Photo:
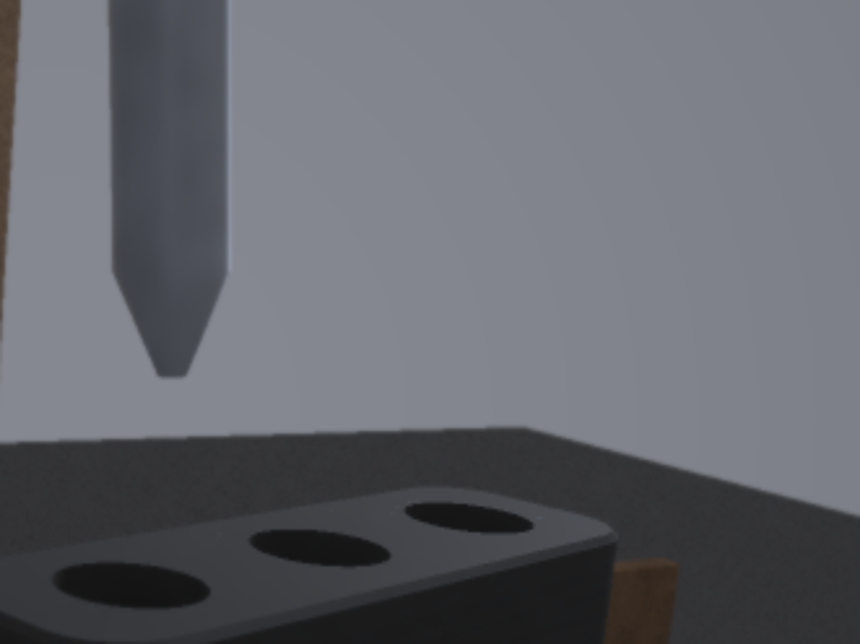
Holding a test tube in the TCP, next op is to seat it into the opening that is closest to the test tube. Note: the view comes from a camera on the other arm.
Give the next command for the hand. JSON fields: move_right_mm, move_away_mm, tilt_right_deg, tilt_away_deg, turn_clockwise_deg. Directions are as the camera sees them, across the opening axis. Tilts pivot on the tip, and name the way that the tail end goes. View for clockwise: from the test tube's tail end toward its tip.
{"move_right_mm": -2.2, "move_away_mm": -8.2, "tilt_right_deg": 5, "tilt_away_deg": 3, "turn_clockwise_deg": 0}
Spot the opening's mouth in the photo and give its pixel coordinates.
[130, 584]
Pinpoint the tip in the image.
[172, 375]
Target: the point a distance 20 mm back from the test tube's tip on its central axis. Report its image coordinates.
[170, 153]
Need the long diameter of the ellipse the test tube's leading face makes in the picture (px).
29 px
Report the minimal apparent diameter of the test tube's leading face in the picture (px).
6 px
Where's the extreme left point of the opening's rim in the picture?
[51, 577]
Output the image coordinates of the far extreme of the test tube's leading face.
[172, 372]
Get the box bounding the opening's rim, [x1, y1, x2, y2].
[51, 562, 210, 608]
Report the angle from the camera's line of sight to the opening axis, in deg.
74°
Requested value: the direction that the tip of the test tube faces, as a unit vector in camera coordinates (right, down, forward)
[0.02, 0.98, 0.22]
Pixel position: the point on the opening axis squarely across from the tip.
[145, 386]
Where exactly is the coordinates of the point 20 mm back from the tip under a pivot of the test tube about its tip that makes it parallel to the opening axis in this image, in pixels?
[189, 153]
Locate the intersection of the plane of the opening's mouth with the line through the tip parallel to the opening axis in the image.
[157, 562]
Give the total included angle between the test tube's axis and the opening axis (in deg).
6°
